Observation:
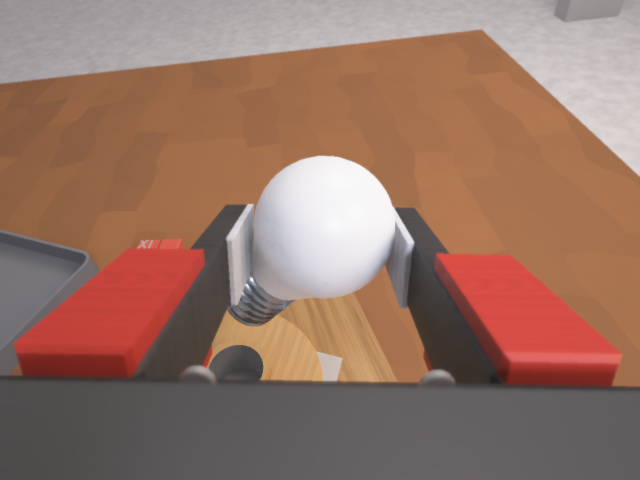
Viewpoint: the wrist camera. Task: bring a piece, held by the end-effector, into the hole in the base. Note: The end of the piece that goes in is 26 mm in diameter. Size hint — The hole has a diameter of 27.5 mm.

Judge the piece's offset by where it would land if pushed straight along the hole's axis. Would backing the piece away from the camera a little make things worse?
Yes

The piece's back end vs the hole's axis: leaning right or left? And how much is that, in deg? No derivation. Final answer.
Right, 32 degrees

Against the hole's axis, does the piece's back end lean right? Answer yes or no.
Yes

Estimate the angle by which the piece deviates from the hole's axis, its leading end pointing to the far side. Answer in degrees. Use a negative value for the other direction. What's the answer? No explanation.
14
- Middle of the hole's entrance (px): (235, 369)
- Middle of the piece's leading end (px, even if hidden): (248, 300)
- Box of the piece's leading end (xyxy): [223, 276, 272, 325]
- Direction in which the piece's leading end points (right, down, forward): [-0.58, 0.54, 0.61]
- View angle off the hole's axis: 28 degrees
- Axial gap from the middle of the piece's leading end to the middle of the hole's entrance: 45.9 mm
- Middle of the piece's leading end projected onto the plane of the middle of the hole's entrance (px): (258, 352)
